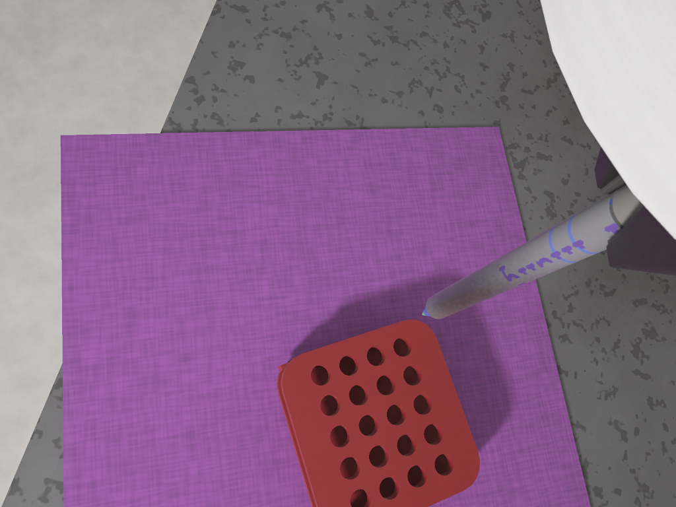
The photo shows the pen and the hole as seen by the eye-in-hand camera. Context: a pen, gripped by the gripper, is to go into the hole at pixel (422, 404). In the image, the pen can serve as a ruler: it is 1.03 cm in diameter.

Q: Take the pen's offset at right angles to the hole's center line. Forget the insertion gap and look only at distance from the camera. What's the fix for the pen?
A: Move it away from the camera.

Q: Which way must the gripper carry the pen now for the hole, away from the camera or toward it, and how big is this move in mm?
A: Away from the camera, 13 mm.

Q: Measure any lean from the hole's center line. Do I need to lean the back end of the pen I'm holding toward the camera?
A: No.

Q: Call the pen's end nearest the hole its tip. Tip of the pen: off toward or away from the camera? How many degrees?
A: Away, 4°

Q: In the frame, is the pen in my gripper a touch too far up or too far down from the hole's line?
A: up

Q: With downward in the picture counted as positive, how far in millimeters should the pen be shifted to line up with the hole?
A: +43 mm
